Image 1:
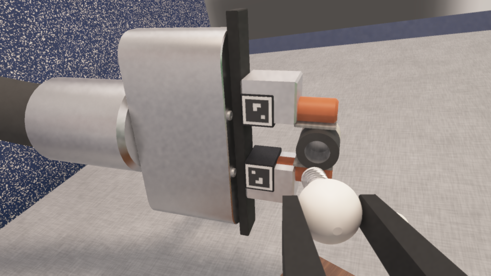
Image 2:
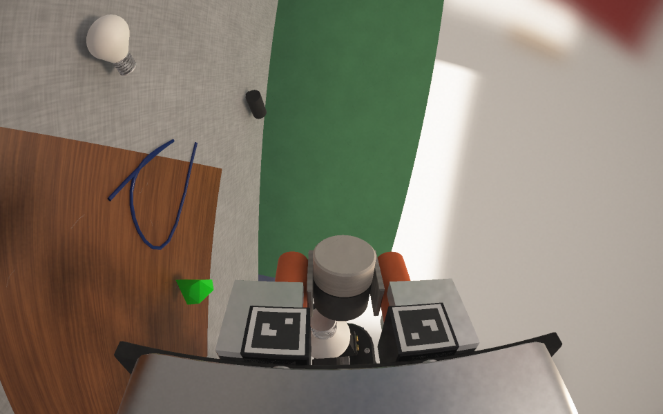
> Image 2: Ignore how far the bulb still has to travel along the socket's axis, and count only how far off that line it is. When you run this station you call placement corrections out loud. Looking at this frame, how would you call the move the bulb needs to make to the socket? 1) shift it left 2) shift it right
2
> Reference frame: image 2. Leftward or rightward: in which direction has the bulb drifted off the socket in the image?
Leftward
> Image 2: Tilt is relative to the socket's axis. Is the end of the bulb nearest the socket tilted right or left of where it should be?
left
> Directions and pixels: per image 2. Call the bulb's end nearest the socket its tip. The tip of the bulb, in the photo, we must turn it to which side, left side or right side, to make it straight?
right
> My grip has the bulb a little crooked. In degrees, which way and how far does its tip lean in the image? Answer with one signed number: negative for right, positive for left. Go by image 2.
2°
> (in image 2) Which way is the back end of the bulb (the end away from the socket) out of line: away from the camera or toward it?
Away from the camera
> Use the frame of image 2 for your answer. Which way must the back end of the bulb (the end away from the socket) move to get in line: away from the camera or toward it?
Toward it
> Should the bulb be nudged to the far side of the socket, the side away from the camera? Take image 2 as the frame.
Yes
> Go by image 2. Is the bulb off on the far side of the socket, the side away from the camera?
No
